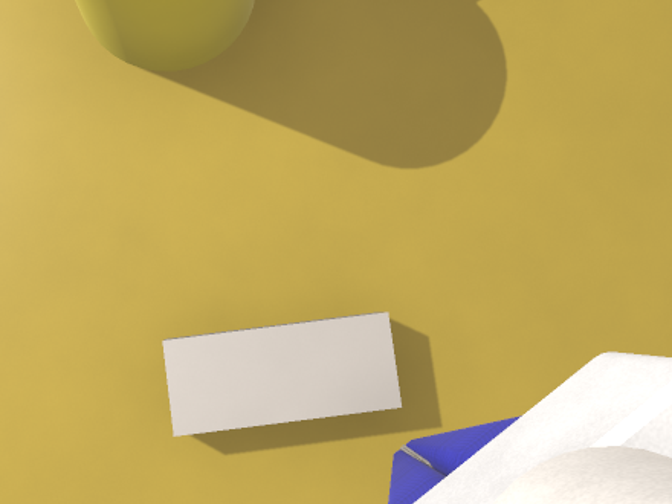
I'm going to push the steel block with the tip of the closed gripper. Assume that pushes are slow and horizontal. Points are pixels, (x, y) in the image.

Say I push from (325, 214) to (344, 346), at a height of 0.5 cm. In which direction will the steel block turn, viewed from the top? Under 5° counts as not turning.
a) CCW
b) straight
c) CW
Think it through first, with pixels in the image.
In the image, it goes mostly down.
The center of mass is at (279, 371).
The push's line passes right of the center of mass.
Pushing down, right of the center of mass, turns it clockwise.
Answer: c
